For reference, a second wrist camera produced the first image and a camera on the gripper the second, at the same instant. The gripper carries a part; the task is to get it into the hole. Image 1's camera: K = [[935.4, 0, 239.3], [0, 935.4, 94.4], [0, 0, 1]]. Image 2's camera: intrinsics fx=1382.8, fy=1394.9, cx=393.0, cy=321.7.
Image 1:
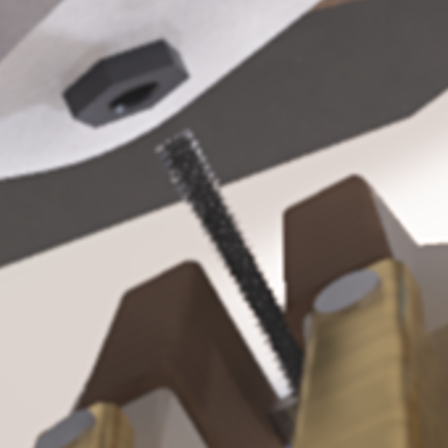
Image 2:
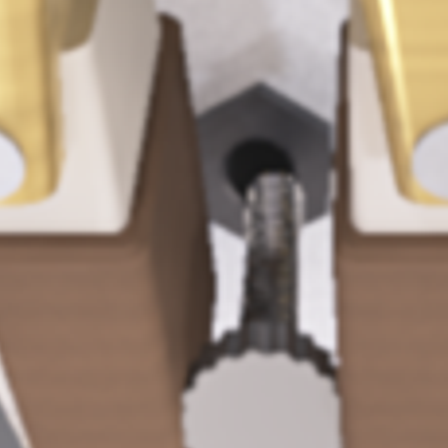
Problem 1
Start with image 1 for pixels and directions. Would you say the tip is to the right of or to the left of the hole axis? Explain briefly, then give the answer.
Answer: Tip at [172, 140], hole at [133, 97]
Gap along the axis ≈ 5.8 mm
Pushed straight in, it lands at [148, 88]
Its miss has a component of 16.6 px right
Scale that way ≈ 10.09 px/mm
Offset = 16.6 / 10.09 = 1.6 mm
So: right
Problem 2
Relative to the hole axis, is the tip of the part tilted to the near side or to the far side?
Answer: near side
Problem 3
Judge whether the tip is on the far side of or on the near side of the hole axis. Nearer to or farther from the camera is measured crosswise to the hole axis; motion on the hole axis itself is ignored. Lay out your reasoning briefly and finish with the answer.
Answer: Image 1: tip at [172, 140], hole at [133, 97]
Image 2: tip at [275, 196], hole at [258, 173]
Let g be the gap along the axis, d the offset away from image 1's camera, and s the offset to the right in image 1
s ≈ 1.6 mm
In image 1 it looks 5.4 mm out along the axis: 0.96 g + 0.29 d = 5.4
In image 2 it looks 1.4 mm out along the axis: 0.36 g + 0.93 d - 0.02 s = 1.4
Solving: g = 5.8 mm, d = -0.7 mm
So: near side
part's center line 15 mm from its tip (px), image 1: [248, 276]
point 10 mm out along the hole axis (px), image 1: [176, 186]
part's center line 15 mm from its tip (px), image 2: [270, 294]
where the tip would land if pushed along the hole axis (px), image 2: [280, 169]
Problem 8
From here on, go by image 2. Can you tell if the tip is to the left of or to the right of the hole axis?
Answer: right
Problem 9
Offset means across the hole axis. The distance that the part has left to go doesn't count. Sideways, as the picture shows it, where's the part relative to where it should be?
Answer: Too far right
